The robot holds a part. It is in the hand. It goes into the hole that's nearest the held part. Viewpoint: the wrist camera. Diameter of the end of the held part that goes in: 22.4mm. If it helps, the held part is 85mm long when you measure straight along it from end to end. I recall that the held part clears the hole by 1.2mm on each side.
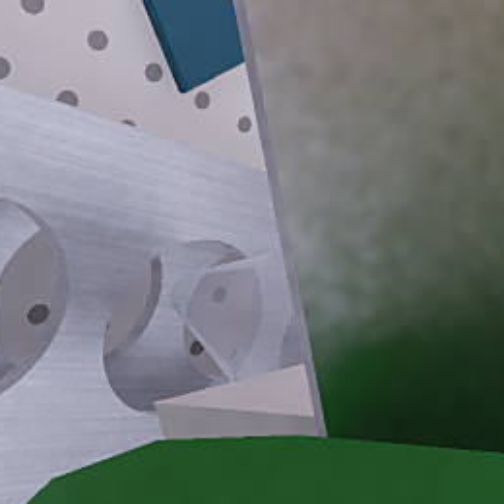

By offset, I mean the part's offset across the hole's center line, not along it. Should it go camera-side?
No.
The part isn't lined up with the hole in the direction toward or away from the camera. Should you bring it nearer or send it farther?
Farther
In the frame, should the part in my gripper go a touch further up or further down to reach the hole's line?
down
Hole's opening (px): (190, 326)
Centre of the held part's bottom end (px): (188, 292)
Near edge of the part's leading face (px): (172, 287)
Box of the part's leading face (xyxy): [169, 272, 206, 312]
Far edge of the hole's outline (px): (253, 343)
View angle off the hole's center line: 45°
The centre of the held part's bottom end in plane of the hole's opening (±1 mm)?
Yes
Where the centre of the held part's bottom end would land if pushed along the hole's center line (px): (187, 292)
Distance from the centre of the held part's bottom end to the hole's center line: 5.2 mm
